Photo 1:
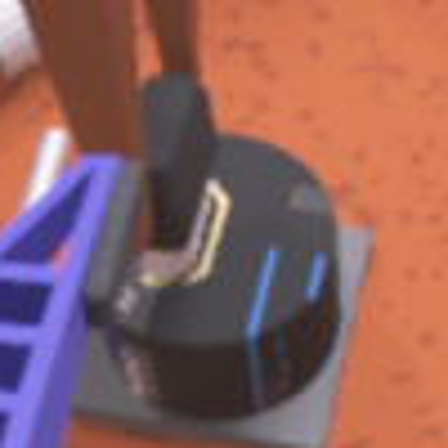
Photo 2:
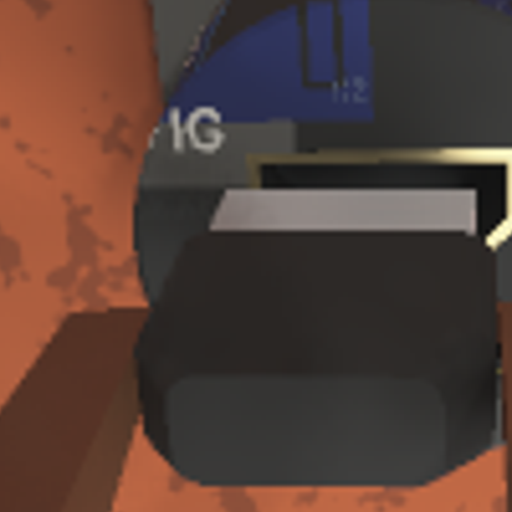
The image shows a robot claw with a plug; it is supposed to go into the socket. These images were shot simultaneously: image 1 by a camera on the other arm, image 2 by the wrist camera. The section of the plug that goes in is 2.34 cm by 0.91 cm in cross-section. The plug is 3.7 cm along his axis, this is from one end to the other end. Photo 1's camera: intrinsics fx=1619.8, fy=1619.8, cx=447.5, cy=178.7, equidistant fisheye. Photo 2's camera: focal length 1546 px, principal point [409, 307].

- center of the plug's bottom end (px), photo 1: [181, 229]
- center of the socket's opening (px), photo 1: [187, 232]
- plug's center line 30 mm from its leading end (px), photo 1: [162, 142]
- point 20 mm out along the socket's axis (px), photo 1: [177, 173]
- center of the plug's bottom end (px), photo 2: [353, 232]
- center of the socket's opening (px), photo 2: [385, 209]
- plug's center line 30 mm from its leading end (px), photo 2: [316, 386]
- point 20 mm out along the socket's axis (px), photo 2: [378, 299]
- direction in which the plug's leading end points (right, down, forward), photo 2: [0.06, -0.44, 0.89]
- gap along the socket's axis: 5.2 mm
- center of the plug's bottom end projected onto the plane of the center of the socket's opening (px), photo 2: [356, 210]
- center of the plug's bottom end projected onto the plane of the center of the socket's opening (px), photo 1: [184, 244]

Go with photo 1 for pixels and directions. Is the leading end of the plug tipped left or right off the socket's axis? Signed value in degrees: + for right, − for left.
+1

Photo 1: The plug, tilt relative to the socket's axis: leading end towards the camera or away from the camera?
away

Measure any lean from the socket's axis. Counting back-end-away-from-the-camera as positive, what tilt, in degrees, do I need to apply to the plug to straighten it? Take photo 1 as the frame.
2 degrees

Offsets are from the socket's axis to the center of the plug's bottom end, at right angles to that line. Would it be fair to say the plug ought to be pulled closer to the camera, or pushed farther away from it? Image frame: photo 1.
pushed

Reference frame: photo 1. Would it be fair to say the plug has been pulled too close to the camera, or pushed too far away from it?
pulled

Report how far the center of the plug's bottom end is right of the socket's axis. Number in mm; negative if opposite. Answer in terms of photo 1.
-1.1

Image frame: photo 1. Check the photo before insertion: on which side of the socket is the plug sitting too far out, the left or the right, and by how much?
The left, 1.1 mm

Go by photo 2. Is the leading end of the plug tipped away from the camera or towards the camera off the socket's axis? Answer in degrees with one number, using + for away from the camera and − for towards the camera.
0

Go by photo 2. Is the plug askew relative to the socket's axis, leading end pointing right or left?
right

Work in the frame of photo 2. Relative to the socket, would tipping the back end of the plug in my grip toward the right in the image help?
Yes
